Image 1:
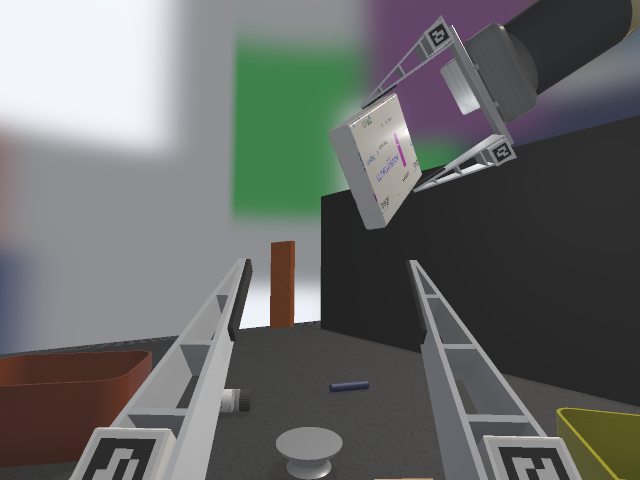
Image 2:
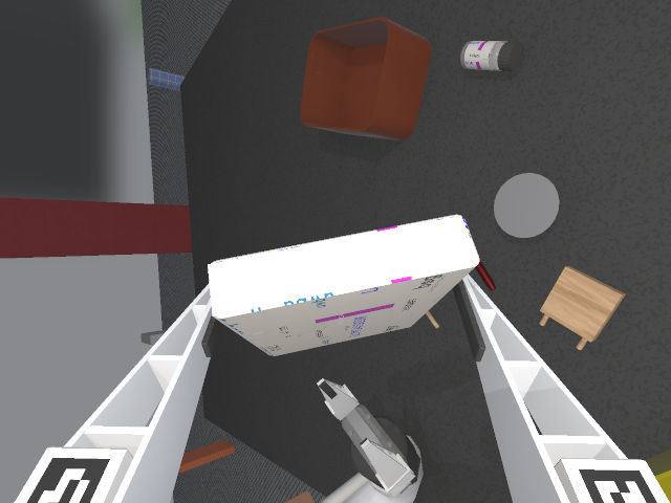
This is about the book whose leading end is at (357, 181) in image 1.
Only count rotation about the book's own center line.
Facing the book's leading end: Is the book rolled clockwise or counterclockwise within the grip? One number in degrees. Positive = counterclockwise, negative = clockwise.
-13
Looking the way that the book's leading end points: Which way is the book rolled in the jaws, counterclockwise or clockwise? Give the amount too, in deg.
counterclockwise, 13 degrees
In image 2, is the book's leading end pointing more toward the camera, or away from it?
away
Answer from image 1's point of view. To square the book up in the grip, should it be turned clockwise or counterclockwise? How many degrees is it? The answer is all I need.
counterclockwise, 13 degrees
